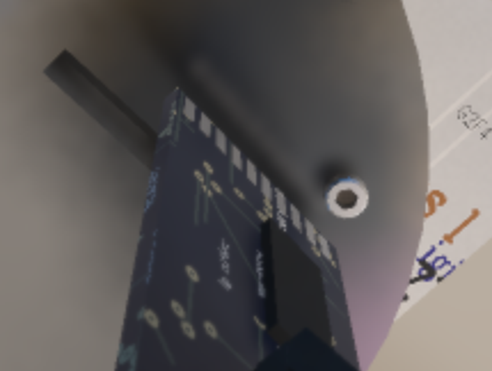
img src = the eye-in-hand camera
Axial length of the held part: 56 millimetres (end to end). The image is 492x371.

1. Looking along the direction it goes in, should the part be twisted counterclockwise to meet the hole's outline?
Yes.
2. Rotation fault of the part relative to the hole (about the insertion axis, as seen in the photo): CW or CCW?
CW
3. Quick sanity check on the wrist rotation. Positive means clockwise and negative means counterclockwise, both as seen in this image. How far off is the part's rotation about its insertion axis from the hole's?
4°
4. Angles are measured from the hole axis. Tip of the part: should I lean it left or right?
Right.
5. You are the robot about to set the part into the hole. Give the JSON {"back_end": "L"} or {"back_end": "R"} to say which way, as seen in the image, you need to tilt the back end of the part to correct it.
{"back_end": "L"}
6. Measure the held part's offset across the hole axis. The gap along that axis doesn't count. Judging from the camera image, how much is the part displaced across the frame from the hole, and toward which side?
10.1 mm toward the right
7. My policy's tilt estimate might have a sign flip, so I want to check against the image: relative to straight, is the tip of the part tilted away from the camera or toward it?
The tip is tilted toward the camera.
